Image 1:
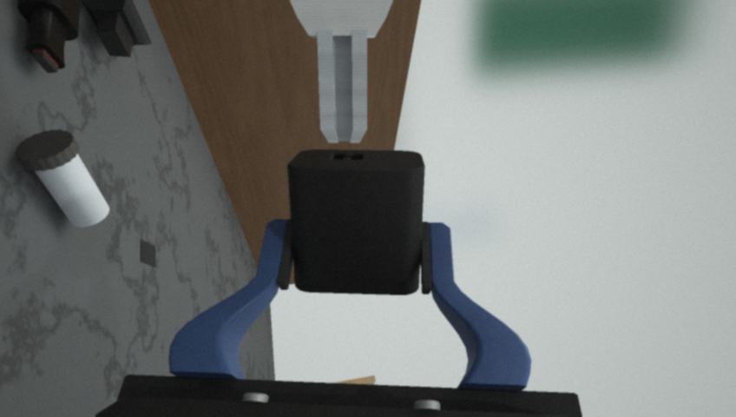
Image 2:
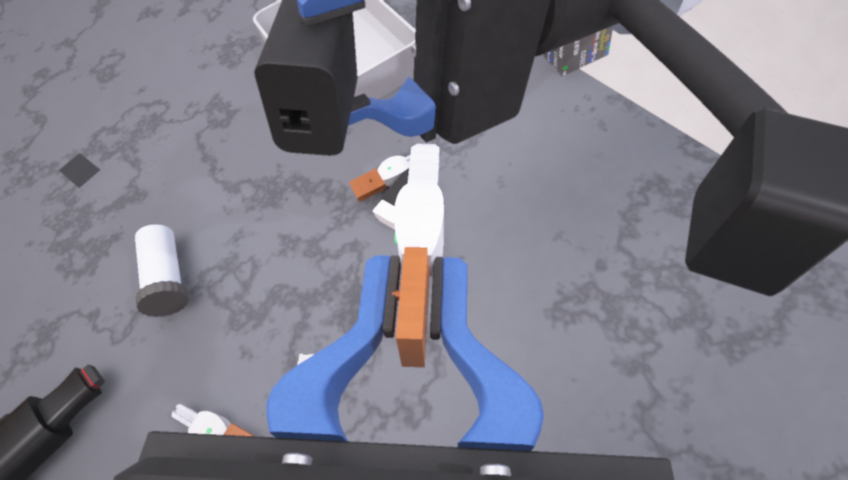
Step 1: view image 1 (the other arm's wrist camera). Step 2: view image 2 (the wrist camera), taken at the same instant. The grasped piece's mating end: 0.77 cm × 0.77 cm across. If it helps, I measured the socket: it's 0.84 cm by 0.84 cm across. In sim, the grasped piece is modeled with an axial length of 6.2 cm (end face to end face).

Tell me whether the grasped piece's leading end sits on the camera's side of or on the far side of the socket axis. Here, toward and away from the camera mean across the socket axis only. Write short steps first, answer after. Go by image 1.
Image 1: tip at (344, 140), socket at (347, 155)
Image 2: tip at (426, 150), socket at (294, 121)
Let g be the gap along the axis, d the offset away from image 1's camera, and s the offset to the right in image 1
s ≈ -0.6 mm
In image 1 it looks 2.8 mm out along the axis: 0.98 g + 0.21 d = 2.8
In image 2 it looks 37.1 mm across the axis (right is positive): -0.89 d - 0.45 s = 37.1
Solving: g = 11.7 mm, d = -41.4 mm
So: camera's side
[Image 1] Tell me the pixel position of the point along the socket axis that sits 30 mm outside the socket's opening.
(345, 39)
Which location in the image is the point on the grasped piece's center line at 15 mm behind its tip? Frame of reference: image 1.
(343, 49)
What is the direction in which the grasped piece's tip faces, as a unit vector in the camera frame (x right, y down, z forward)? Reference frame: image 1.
[0.00, 0.94, 0.33]
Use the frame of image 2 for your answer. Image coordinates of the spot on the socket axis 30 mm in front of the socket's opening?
(272, 196)
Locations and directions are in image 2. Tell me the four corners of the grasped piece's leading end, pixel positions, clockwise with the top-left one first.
(416, 144), (435, 144), (435, 157), (417, 157)
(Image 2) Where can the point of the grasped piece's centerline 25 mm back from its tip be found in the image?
(421, 220)
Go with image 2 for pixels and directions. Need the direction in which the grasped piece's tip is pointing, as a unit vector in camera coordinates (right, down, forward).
[0.06, -0.83, 0.56]
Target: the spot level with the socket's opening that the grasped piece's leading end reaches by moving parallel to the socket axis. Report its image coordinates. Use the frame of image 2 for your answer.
(428, 122)
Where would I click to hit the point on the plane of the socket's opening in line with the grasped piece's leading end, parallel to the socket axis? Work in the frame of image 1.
(345, 204)
